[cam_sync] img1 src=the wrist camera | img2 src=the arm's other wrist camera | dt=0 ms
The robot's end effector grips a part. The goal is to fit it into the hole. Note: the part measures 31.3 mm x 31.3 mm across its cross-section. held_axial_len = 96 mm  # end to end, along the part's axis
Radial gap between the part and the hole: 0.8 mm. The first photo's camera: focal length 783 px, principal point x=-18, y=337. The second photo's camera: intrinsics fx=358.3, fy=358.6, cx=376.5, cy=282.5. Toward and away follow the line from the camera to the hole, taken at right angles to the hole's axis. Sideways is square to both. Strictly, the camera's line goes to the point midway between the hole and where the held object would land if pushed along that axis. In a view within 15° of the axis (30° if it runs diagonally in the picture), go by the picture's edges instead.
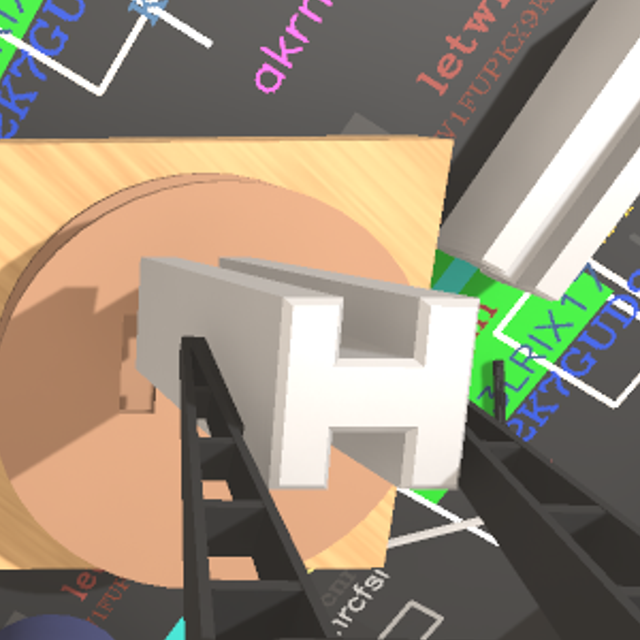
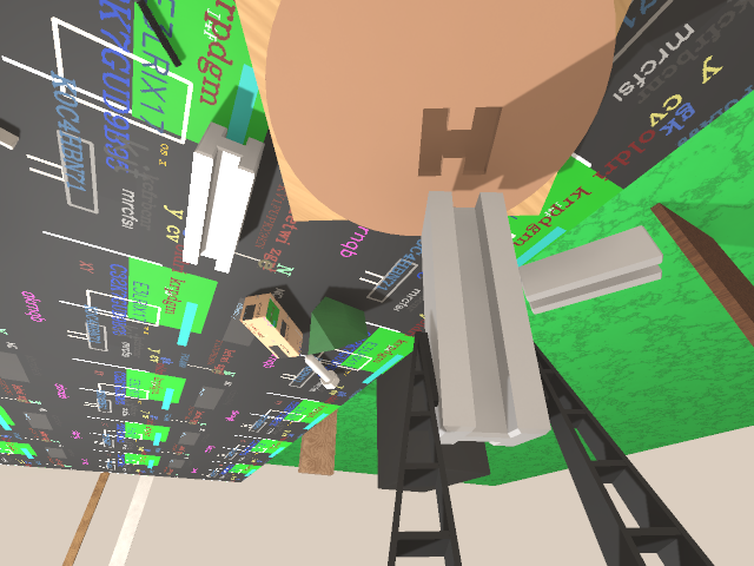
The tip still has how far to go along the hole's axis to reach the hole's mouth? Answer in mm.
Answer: 21.3 mm
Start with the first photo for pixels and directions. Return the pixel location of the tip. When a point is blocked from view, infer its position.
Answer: x=192, y=313
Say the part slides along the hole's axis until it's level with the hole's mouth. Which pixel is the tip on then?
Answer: x=175, y=294
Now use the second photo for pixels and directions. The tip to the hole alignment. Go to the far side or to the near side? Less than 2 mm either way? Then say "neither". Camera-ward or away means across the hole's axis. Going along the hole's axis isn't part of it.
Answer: near side
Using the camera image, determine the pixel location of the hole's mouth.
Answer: x=456, y=144
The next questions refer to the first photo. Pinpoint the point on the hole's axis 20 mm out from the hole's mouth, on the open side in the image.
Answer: x=189, y=387
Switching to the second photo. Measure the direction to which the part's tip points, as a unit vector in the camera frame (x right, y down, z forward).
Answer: [0.03, -0.86, 0.51]
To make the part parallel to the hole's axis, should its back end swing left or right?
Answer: right
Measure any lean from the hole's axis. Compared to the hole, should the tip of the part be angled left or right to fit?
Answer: Left.
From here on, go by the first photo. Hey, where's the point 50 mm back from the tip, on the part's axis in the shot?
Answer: x=262, y=345
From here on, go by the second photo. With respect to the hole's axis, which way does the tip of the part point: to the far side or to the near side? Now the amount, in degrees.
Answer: near side, 6°
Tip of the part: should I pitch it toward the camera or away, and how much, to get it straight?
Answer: Away, 6°
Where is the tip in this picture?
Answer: x=458, y=214
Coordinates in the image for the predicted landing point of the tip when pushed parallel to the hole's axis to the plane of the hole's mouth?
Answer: x=451, y=186
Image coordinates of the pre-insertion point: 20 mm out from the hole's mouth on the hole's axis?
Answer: x=464, y=170
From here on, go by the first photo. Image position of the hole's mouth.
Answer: x=173, y=364
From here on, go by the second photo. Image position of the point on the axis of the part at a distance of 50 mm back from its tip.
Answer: x=469, y=311
